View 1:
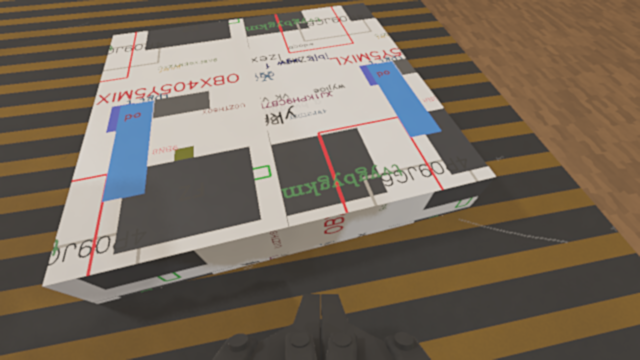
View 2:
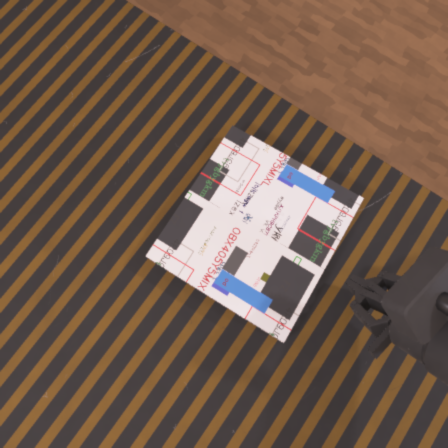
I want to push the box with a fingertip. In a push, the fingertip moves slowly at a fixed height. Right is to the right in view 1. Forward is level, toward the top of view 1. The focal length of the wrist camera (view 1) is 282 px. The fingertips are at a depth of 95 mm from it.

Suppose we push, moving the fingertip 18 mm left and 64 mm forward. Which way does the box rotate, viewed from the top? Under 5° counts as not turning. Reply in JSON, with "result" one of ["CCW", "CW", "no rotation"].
{"result": "no rotation"}

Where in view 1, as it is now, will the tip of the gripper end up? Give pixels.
(282, 166)

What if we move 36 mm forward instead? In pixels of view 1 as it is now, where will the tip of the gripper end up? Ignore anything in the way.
(320, 221)
